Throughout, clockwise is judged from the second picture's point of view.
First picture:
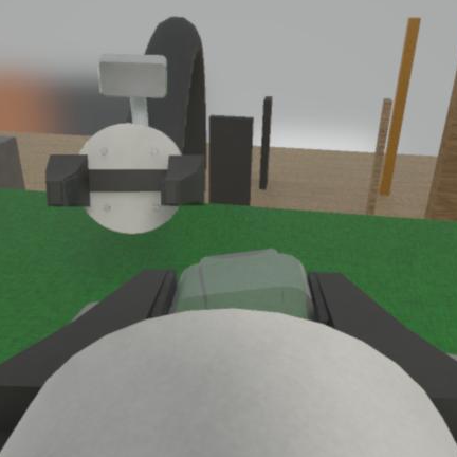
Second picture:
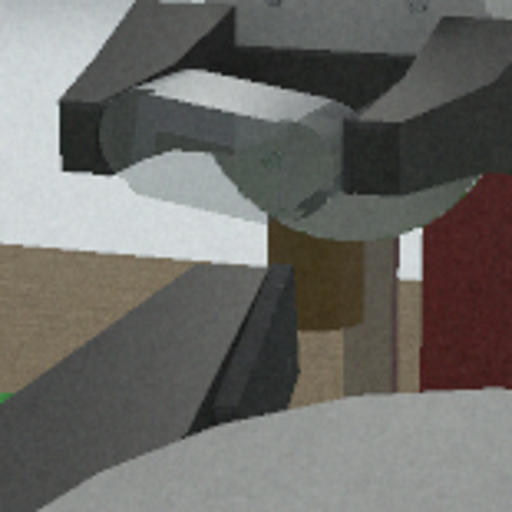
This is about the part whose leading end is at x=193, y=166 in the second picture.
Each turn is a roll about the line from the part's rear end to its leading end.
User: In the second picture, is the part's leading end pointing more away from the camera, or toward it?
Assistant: toward
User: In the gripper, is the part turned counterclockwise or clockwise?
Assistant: clockwise
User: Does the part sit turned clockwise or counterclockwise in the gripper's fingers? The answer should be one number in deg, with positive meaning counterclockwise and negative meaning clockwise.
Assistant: -9
